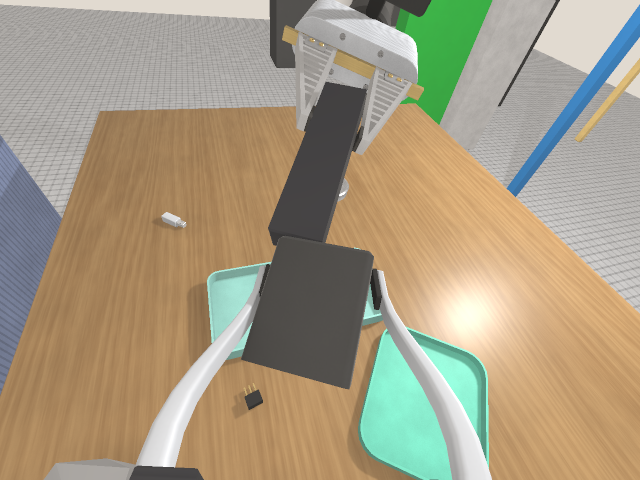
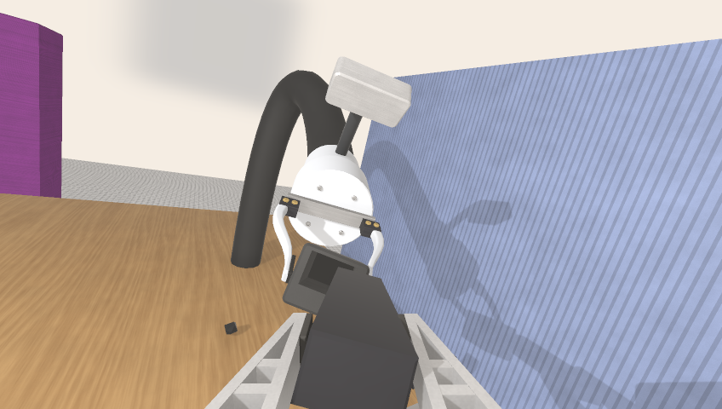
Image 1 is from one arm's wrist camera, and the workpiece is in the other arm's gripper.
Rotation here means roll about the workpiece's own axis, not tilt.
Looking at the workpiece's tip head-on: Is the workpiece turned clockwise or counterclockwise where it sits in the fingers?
counterclockwise
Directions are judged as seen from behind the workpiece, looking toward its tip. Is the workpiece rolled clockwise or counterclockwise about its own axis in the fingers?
clockwise
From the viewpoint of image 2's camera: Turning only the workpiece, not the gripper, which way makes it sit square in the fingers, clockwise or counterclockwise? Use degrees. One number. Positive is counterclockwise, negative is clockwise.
14
